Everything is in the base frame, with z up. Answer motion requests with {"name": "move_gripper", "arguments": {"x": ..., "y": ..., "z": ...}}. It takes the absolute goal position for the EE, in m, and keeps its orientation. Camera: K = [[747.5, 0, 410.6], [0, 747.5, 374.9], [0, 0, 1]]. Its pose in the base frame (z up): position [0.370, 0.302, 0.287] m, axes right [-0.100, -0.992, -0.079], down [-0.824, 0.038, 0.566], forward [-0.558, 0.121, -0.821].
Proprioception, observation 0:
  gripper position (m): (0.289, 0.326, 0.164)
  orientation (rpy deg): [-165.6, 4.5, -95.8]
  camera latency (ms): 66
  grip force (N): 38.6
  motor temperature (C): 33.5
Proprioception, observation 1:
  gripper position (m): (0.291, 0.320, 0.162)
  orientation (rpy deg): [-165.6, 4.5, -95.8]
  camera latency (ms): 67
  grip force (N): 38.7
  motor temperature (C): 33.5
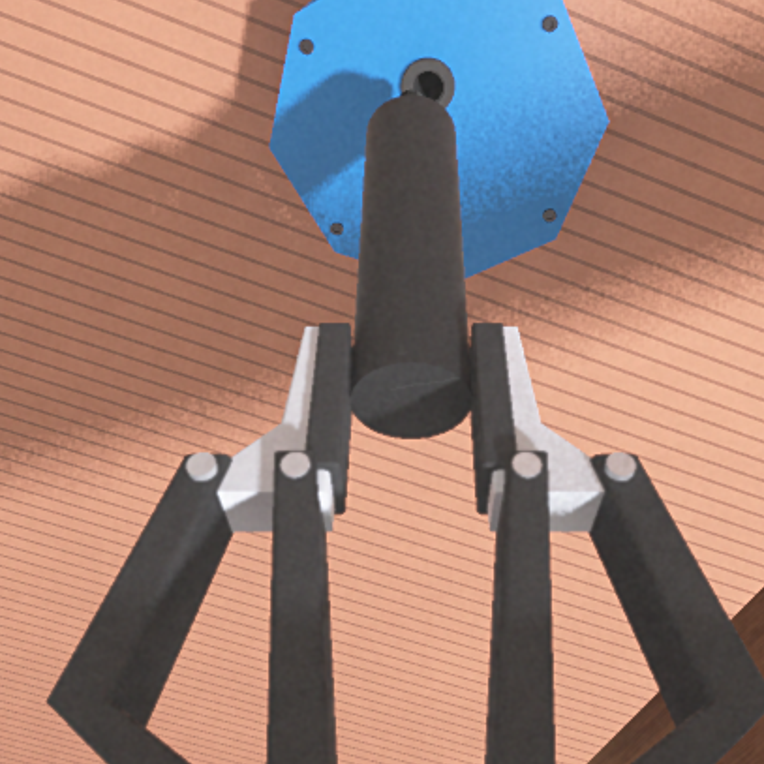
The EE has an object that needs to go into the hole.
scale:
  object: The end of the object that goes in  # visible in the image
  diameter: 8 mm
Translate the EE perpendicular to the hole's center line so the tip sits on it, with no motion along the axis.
{"name": "move_gripper", "arguments": {"x": 0.290, "y": 0.316, "z": 0.162}}
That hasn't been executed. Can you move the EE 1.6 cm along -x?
{"name": "move_gripper", "arguments": {"x": 0.275, "y": 0.320, "z": 0.162}}
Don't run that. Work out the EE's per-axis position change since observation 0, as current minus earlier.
(0.002, -0.006, -0.002)
